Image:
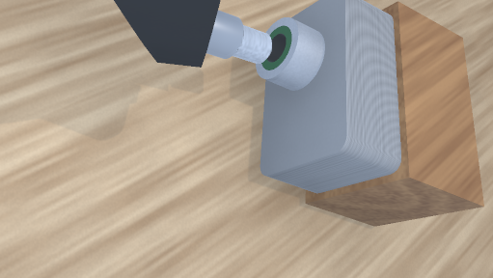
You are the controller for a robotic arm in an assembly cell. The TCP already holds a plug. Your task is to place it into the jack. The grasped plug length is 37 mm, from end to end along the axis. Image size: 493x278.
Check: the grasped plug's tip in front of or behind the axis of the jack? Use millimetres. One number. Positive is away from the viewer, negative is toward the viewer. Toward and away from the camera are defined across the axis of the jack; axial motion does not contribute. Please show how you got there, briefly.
Tip at (264, 49), jack at (276, 47)
Gap along the axis ≈ 11.2 mm
Pushed straight in, it lands at (292, 62)
Its miss has a component of 20.5 px toward the viewer
Scale that way ≈ 1.63 px/mm
Offset = 20.5 / 1.63 = 12.6 mm
=> -12.6
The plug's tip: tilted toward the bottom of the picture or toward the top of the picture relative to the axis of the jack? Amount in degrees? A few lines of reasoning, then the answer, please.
Tip at (264, 49)
10 mm back along its center line: (239, 41)
If it were straight, that would be at (239, 38)
The difference has a component of 2.5 px toward the bottom of the picture
At about 3.27 px/mm, that's 2.5 / 3.27 = 0.8 mm
Its rear end leans asin(0.8 / 10) = 5° that way, so its tip points toward the top of the picture
=> Up, 5 degrees
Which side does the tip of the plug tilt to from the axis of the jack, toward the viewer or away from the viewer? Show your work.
Tip at (264, 49)
10 mm back along its center line: (239, 41)
If it were straight, that would be at (239, 38)
The difference has a component of 1.8 px toward the viewer
At about 1.53 px/mm, that's 1.8 / 1.53 = 1.2 mm
Its rear end leans asin(1.2 / 10) = 7° that way, so its tip points away from the viewer
=> Away
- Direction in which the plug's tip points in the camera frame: [0.83, 0.25, 0.50]
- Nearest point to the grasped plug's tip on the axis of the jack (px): (249, 35)
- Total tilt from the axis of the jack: 8 degrees
